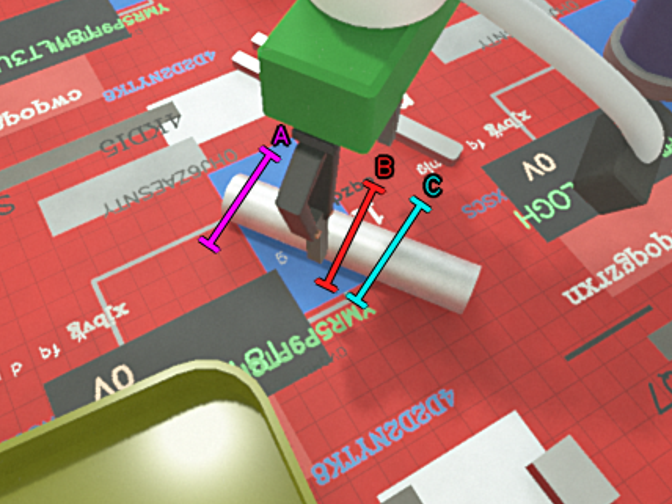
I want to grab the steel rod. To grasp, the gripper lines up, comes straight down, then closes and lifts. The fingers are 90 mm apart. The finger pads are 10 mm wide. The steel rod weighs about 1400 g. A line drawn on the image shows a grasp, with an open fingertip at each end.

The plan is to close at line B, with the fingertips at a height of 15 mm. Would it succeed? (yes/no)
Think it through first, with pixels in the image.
Open fingertips: [326, 285] and [374, 187]
Way in: clear.
The fingers overlap it by 21 mm from their tips.
Width at the pads: 34 mm
Once gripped, the pads press on it head-on.
Weight: about 1400 g
Center of mass: [346, 241], 0 mm horizontally from the middle of where it's gripped
The pads can hold that.
Answer: yes
